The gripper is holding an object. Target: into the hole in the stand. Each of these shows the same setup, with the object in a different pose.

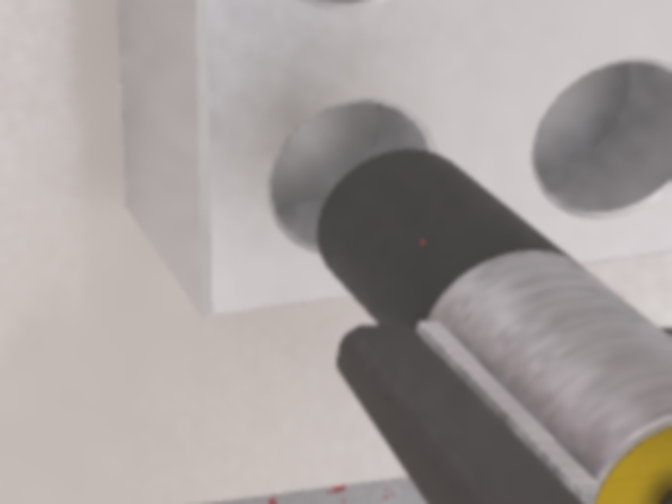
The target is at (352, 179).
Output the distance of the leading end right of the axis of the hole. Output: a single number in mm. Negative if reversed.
-0.3

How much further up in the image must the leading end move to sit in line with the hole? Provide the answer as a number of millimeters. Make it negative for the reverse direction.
0.0
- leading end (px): (394, 221)

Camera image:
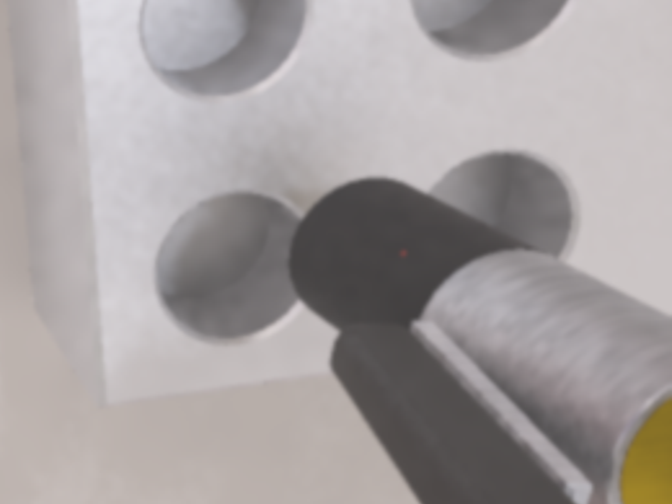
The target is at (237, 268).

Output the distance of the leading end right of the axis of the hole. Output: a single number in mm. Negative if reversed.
7.6

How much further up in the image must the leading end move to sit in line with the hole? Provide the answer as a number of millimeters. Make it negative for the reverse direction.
-5.1
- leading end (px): (362, 250)

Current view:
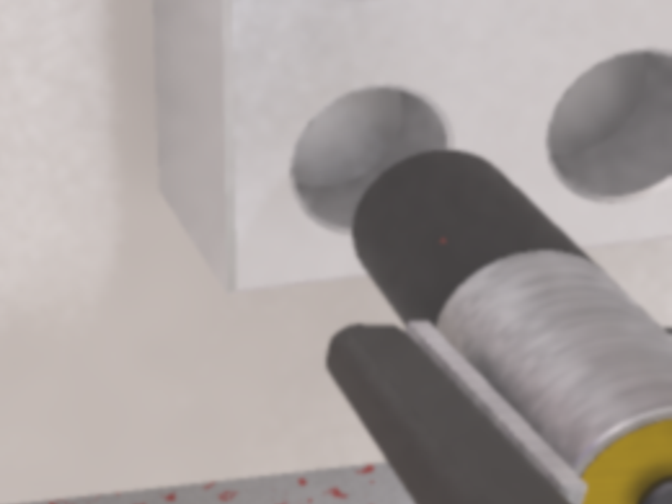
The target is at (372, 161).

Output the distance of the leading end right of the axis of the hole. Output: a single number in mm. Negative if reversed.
-1.4

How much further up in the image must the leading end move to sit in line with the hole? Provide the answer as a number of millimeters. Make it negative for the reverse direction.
-1.1
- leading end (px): (432, 221)

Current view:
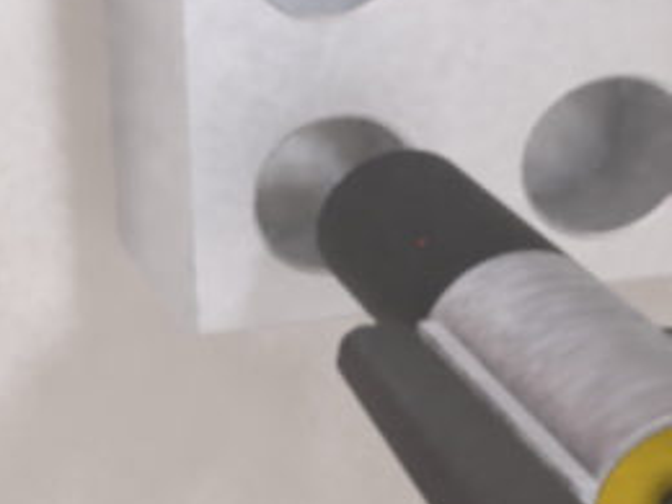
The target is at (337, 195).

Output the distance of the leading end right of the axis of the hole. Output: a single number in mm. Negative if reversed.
2.2

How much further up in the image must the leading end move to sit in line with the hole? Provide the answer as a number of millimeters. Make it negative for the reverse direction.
-0.1
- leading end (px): (393, 221)
